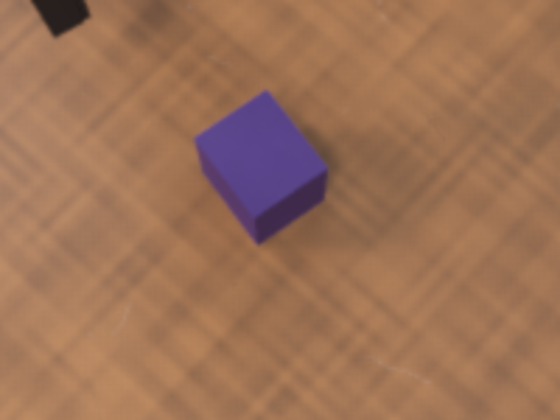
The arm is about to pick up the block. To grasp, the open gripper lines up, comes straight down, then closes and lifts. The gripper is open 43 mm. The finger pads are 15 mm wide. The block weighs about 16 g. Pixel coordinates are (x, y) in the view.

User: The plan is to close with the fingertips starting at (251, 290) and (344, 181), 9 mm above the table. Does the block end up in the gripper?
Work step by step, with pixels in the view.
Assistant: Way in: clear.
The fingers overlap it by 15 mm from their tips.
They meet a corner or a slope.
That's too steep for friction to hold.
Answer: No
